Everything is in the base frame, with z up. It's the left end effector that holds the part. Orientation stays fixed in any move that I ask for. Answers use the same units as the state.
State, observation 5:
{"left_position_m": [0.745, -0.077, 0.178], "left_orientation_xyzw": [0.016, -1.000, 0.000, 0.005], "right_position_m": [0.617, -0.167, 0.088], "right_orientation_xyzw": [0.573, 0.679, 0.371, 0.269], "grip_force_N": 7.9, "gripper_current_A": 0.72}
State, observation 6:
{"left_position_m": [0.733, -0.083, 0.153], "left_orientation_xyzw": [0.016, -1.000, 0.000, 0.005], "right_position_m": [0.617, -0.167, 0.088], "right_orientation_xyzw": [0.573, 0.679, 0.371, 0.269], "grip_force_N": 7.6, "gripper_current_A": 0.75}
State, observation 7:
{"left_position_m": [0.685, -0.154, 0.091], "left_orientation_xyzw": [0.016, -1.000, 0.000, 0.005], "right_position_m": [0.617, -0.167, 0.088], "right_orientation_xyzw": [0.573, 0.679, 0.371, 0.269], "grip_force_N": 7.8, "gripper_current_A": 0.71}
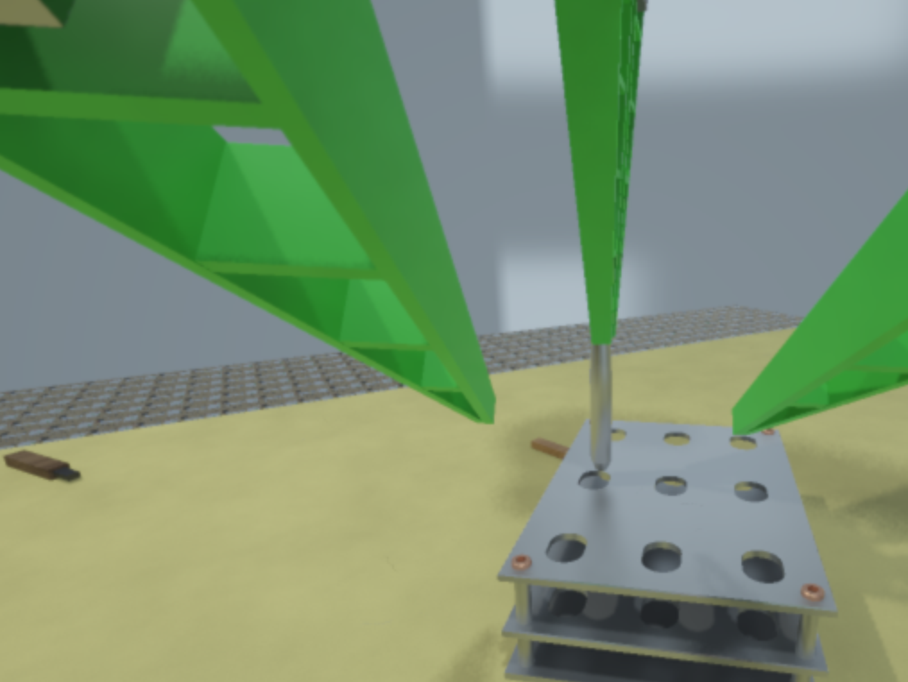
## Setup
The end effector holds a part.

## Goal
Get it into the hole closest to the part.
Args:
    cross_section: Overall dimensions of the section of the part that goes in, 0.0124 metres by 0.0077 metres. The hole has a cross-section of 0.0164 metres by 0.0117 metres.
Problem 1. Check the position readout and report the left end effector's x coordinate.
0.685 m

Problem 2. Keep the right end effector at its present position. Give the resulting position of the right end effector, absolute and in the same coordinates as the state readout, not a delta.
[0.617, -0.167, 0.088]

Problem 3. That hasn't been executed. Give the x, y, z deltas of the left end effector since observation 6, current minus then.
[-0.048, -0.071, -0.062]
